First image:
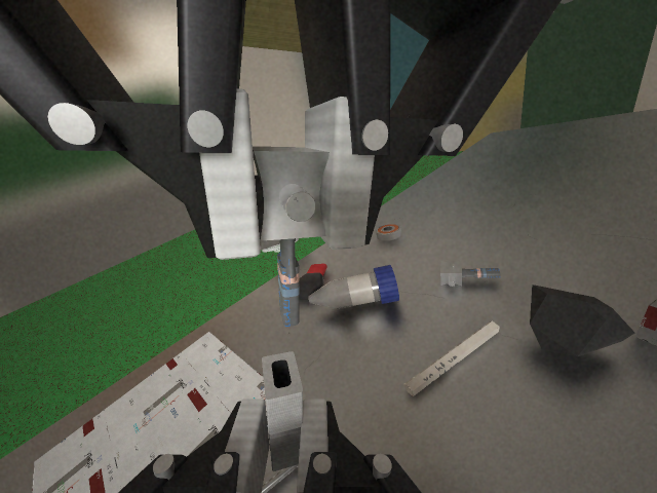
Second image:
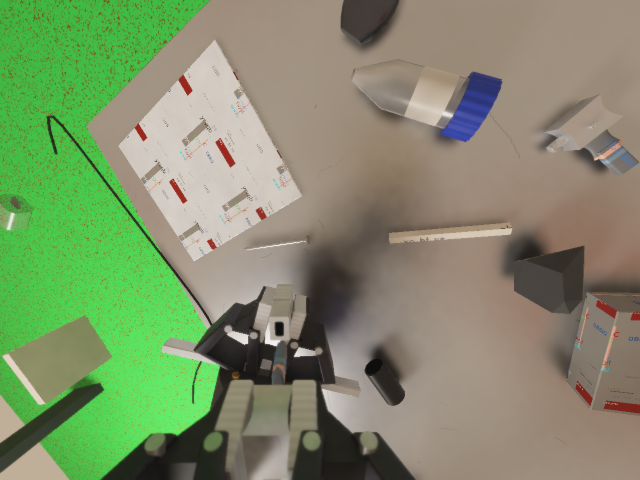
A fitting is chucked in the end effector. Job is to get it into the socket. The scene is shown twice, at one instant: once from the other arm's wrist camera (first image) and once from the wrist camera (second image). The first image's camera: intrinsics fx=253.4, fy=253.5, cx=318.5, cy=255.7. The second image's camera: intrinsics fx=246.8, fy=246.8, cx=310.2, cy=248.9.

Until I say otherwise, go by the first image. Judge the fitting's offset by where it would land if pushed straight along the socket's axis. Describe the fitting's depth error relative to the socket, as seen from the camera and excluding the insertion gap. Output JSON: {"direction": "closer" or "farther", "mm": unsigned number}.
{"direction": "farther", "mm": 4}
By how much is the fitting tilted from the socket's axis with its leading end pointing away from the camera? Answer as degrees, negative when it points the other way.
0
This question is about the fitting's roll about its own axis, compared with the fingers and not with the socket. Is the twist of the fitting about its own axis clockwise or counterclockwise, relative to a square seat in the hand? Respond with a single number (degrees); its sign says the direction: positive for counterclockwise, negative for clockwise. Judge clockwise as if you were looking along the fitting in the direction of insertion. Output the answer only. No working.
0
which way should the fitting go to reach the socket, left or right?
left
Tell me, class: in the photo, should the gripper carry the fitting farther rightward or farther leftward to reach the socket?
It should carry it farther leftward.
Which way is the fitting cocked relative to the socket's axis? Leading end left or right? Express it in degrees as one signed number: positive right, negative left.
0
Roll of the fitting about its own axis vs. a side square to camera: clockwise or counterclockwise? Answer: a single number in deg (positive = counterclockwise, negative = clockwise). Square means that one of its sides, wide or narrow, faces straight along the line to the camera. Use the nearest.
9
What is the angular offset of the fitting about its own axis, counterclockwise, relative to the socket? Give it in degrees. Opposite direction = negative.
0
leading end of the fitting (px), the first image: (289,315)
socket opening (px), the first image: (281,373)
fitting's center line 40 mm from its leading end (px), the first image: (285,163)
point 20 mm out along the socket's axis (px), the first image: (278,318)
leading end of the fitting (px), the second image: (282,349)
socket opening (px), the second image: (279,329)
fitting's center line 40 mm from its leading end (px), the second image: (269,447)
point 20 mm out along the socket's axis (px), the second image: (274,358)
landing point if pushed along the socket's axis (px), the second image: (285,324)
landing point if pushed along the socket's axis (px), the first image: (290,362)
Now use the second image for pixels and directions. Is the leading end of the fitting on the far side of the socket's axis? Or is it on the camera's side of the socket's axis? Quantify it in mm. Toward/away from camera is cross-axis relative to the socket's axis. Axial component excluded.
camera's side, 4 mm
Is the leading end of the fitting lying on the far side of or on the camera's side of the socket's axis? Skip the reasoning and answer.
camera's side
